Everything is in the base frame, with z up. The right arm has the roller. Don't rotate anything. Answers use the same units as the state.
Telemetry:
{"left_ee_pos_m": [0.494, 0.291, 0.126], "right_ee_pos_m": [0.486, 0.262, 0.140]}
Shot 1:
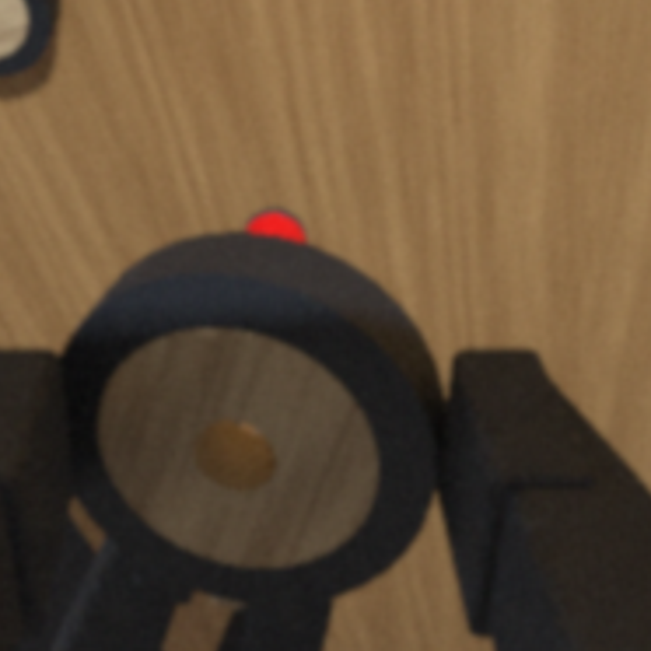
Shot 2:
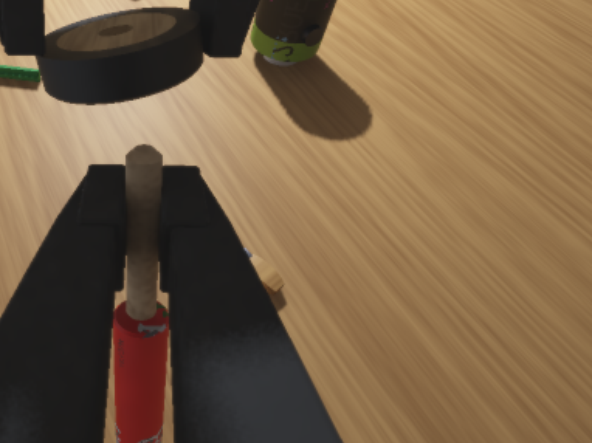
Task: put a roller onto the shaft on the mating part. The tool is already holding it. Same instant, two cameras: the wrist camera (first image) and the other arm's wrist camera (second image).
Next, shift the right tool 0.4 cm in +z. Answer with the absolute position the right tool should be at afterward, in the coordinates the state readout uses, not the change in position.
[0.486, 0.262, 0.144]
